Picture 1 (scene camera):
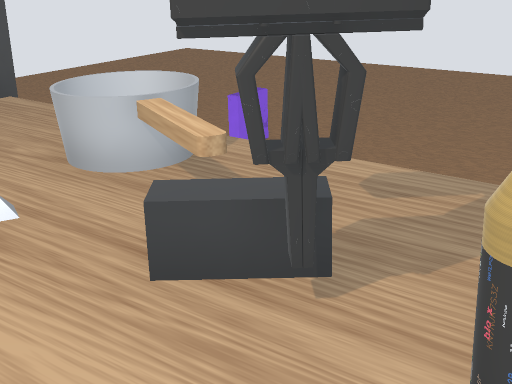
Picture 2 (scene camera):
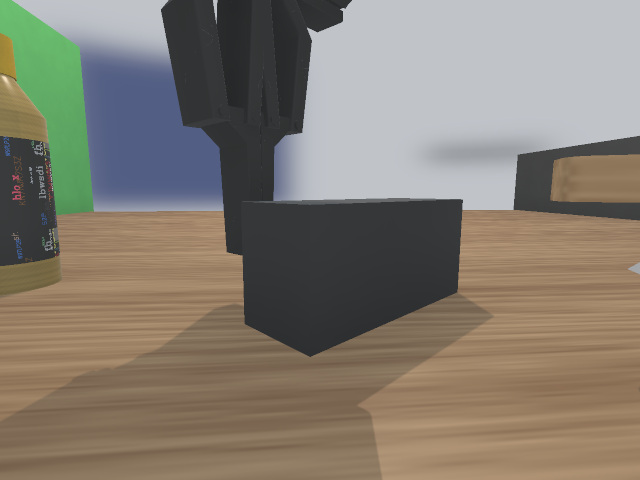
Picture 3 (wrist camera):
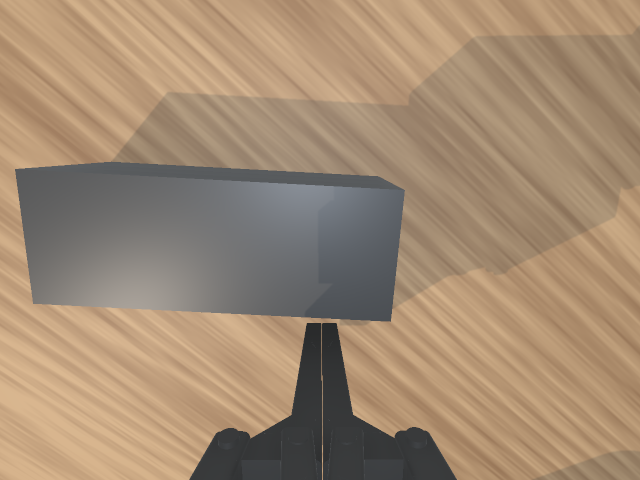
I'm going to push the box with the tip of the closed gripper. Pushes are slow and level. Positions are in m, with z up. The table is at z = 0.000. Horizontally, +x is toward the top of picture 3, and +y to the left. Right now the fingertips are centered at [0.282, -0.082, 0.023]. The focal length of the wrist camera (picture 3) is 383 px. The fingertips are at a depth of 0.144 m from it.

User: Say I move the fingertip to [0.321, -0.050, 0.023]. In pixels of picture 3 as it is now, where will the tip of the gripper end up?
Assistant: [231, 250]

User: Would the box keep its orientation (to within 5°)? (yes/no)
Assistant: yes

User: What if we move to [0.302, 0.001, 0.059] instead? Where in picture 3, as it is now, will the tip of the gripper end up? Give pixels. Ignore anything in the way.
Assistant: [20, 352]

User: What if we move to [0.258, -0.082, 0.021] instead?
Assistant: [321, 401]

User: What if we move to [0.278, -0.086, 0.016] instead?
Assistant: [330, 351]
